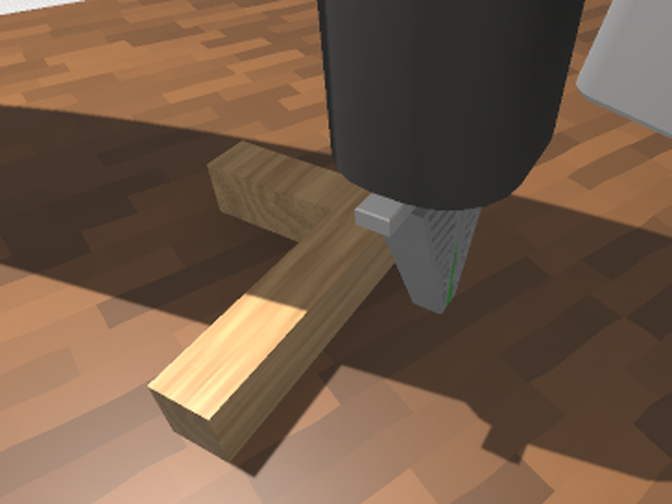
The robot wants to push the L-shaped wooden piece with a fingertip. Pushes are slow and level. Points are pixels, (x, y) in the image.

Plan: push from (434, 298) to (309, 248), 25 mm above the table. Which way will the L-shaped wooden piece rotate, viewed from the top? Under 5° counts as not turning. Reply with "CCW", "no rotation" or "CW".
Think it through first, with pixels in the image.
In the image, it goes mostly left.
The center of mass is at (299, 258). Projected to the push's height, it's at (296, 241).
The push's line passes through the center of mass.
Pushing left, through the center of mass, slides it with almost no turn.
Answer: no rotation
